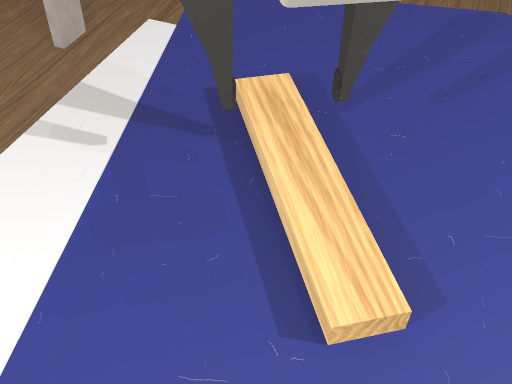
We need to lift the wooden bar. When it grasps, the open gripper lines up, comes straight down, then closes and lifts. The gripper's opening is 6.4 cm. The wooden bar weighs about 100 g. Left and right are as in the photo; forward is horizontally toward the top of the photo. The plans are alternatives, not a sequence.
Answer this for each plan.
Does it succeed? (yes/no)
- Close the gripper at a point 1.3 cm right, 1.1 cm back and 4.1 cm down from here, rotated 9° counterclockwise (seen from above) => yes
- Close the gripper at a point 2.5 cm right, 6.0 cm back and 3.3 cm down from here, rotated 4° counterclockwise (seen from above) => no
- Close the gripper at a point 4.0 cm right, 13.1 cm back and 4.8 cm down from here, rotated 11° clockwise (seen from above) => yes
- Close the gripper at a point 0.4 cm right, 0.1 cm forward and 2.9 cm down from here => no
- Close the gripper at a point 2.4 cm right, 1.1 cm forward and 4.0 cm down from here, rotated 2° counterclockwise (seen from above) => no
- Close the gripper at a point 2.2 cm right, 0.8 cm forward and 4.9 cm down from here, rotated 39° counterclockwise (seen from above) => no
